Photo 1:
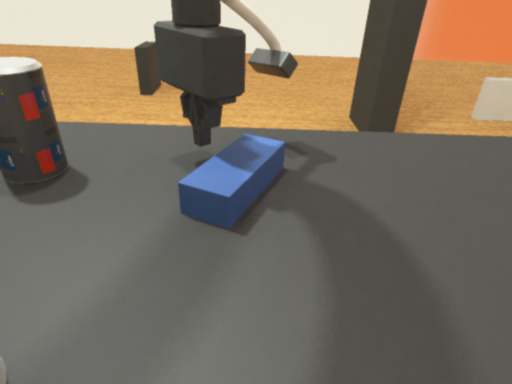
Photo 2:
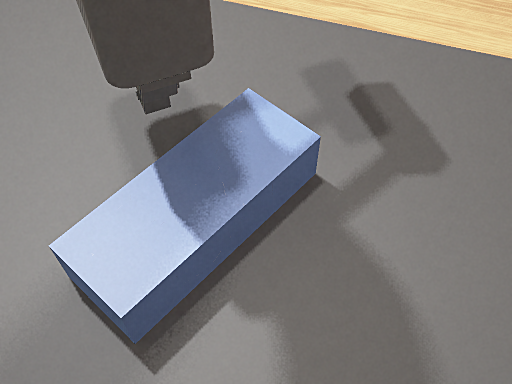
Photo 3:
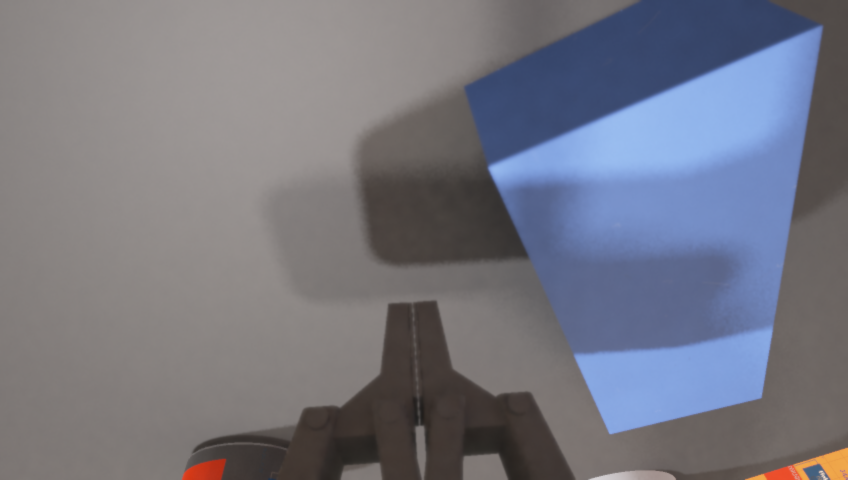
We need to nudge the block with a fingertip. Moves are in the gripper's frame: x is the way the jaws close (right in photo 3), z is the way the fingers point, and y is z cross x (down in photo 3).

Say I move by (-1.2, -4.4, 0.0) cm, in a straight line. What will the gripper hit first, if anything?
Nothing

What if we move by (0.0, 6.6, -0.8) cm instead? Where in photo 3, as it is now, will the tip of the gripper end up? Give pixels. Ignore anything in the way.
(420, 445)

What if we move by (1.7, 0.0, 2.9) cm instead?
(460, 243)

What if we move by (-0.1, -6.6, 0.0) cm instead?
(392, 90)

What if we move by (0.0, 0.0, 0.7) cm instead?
(412, 299)

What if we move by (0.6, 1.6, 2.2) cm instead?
(430, 292)

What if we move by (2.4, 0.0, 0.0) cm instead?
(498, 314)

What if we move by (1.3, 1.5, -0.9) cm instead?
(461, 372)
